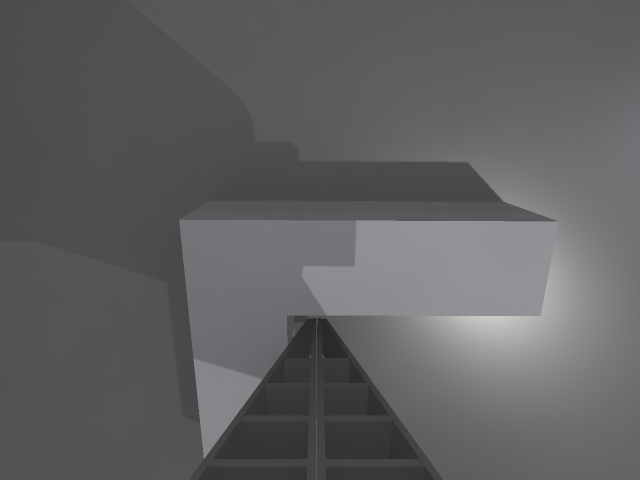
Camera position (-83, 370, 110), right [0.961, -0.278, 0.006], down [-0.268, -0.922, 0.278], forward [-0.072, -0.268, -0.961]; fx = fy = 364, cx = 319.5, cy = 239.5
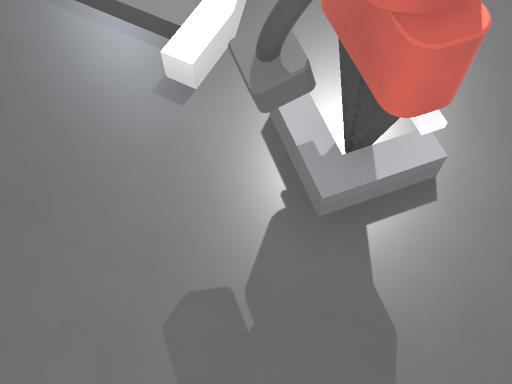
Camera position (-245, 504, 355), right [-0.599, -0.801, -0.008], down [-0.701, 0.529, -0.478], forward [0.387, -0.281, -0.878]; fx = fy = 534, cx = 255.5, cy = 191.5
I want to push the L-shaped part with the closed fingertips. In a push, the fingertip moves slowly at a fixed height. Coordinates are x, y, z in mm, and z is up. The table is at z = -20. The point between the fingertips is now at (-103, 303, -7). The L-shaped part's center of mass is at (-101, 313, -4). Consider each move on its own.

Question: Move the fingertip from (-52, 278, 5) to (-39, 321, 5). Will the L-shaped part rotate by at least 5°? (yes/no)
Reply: yes

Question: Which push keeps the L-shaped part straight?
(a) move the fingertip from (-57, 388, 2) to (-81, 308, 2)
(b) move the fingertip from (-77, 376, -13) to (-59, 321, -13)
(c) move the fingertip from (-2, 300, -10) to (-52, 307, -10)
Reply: (c)

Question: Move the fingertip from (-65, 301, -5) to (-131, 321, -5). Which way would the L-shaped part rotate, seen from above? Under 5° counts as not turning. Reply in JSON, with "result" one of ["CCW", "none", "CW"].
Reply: {"result": "none"}

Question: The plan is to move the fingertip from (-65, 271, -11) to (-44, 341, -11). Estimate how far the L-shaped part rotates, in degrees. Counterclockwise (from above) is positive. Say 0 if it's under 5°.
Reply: 33

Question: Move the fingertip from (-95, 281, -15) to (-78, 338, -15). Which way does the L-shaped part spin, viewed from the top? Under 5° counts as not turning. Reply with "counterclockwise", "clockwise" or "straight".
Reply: counterclockwise

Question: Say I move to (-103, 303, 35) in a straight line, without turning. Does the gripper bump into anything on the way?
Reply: No

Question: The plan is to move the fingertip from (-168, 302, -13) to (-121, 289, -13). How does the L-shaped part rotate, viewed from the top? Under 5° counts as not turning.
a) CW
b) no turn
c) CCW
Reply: c

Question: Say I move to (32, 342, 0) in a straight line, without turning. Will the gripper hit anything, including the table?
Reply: Yes.
